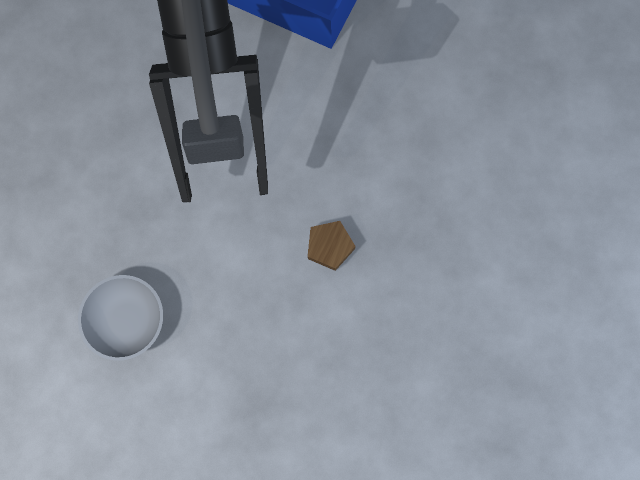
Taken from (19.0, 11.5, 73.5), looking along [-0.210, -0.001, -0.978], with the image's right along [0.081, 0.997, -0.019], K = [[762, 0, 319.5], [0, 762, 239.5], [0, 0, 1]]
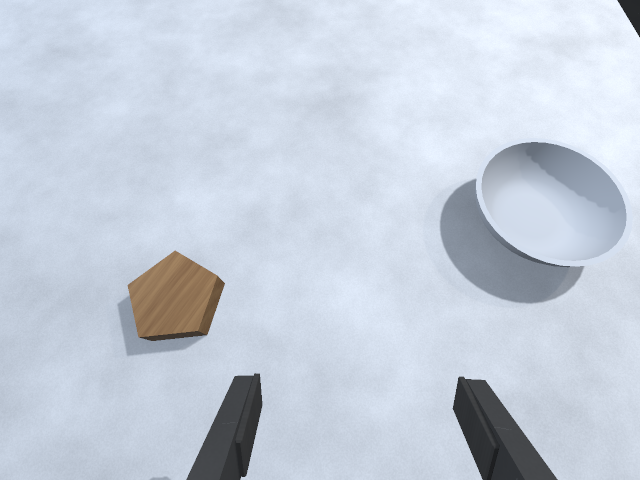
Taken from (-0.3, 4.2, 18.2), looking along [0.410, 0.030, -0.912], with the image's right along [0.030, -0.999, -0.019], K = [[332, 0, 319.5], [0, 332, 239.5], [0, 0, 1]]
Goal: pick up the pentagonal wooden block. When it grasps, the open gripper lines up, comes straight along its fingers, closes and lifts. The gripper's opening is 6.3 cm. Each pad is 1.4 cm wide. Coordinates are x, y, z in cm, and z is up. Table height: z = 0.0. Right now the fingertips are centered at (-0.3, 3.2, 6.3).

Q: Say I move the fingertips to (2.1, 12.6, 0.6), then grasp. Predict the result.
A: It's held firmly, and lifts cleanly.

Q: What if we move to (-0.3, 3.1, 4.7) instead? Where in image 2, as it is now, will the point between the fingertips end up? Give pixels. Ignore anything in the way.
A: (354, 390)

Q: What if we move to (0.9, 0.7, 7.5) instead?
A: (439, 349)

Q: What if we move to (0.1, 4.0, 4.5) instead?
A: (330, 378)
